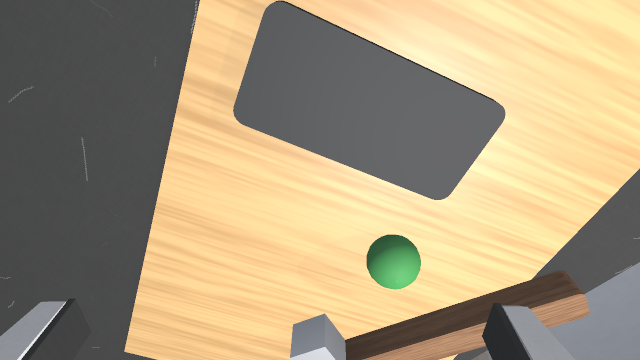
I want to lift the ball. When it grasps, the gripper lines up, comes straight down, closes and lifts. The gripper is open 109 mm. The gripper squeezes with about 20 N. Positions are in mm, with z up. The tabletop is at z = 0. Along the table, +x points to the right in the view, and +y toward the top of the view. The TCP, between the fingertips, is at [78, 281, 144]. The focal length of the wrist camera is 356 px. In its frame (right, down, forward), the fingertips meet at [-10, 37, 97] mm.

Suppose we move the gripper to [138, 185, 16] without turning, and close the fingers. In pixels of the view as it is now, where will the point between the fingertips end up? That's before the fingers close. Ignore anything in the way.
[392, 260]

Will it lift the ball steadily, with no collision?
Yes.
